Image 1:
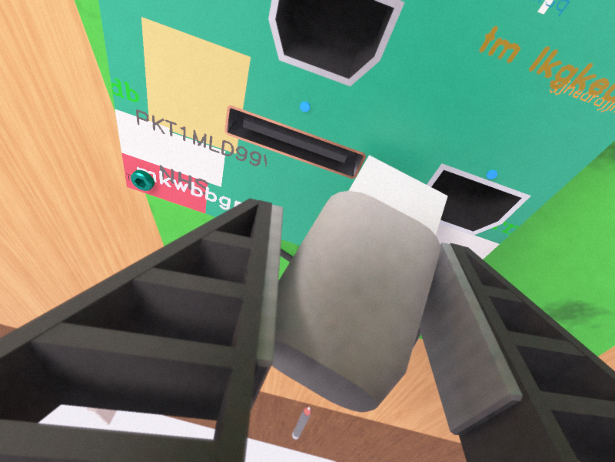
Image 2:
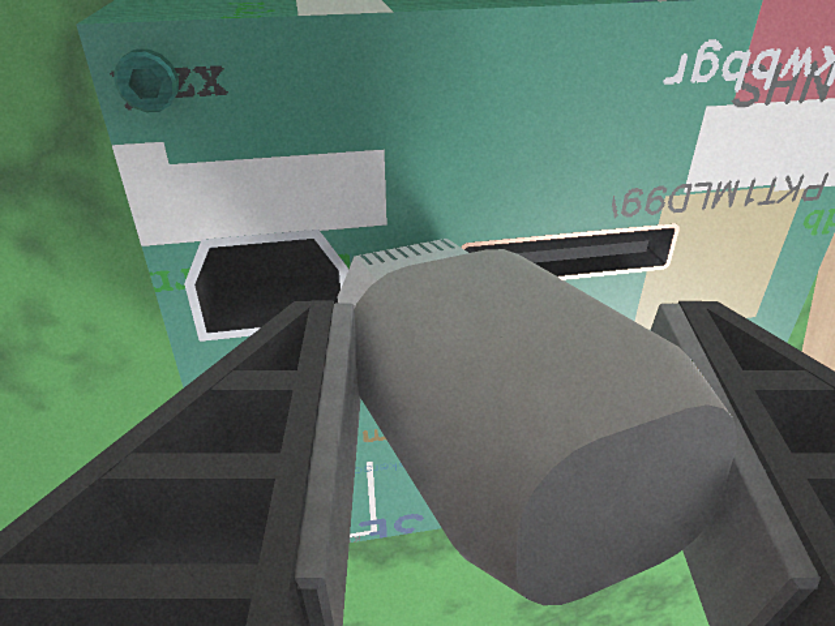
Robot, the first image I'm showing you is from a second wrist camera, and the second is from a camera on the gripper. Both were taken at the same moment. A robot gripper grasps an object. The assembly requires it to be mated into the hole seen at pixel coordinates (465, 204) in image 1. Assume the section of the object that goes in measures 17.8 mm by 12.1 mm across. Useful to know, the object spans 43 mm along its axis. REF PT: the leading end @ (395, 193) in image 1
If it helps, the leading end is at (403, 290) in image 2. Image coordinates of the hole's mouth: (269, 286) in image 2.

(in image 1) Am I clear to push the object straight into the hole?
No. Swing the object's back end 16° right, pivoting on its leading end. Shift the object 14.3 mm right and 9.6 mm away from the camera. Then push it straight in.
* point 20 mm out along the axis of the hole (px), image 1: (479, 272)
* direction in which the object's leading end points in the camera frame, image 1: [0.44, -0.69, 0.57]
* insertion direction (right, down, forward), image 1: [0.20, -0.69, 0.69]
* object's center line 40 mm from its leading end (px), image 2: (606, 483)
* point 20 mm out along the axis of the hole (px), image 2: (266, 385)
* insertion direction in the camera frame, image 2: [-0.17, -0.56, 0.81]
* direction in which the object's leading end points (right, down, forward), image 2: [-0.38, -0.39, 0.84]
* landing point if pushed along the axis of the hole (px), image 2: (398, 272)
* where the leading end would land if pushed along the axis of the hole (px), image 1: (395, 180)
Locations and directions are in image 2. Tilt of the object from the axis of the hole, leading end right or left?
left
